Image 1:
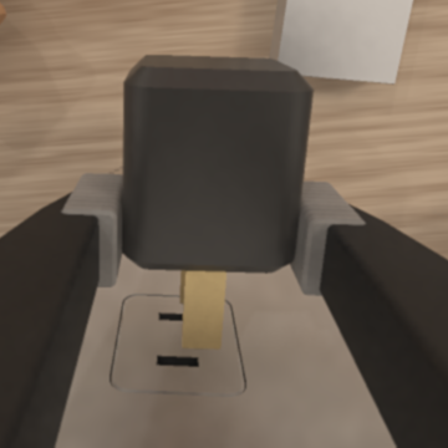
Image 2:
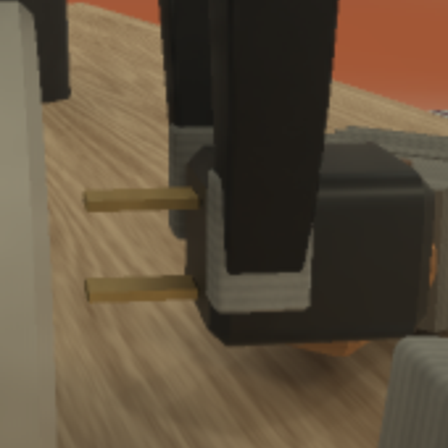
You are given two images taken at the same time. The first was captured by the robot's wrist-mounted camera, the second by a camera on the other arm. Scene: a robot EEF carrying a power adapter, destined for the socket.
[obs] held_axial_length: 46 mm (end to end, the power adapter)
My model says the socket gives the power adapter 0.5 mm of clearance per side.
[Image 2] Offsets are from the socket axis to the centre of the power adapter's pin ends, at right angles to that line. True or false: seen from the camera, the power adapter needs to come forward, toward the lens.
False

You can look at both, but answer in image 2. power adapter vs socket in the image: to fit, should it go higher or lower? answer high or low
low

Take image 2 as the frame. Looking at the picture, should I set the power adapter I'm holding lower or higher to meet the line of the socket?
lower

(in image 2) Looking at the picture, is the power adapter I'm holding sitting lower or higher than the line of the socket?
higher
